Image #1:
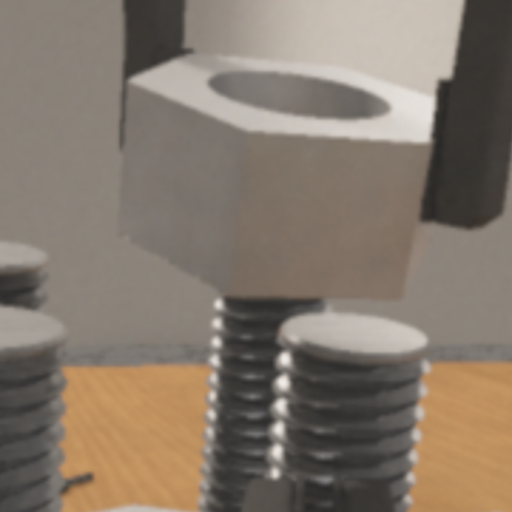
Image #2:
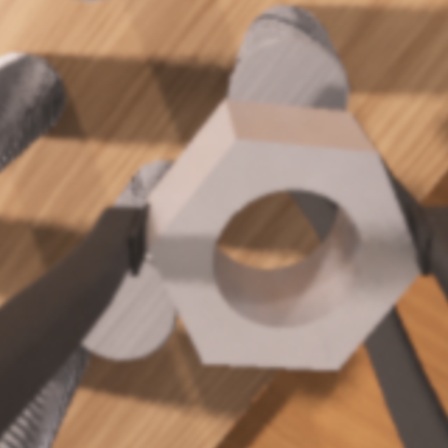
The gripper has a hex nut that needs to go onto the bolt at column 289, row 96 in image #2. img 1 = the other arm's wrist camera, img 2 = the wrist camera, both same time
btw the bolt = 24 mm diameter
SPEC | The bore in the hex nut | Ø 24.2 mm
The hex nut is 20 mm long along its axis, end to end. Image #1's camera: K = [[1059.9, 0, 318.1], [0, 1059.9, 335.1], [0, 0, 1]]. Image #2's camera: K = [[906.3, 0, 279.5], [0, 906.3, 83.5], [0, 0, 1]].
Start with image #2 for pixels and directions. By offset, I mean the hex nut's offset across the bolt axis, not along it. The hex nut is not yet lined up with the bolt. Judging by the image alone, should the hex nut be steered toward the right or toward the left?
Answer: Toward the right
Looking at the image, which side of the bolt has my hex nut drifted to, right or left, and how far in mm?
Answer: Left, 3.2 mm
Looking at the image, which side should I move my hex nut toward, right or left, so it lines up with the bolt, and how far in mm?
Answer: Right, 3.2 mm
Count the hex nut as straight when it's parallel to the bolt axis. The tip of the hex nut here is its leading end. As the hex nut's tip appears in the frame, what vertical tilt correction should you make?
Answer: Tip tilted down
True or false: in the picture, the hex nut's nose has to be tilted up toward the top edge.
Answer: False
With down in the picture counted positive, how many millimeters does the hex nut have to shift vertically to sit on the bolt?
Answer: -17.4 mm
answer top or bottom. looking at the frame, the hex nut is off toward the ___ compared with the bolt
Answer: bottom
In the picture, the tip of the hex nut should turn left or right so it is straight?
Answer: right
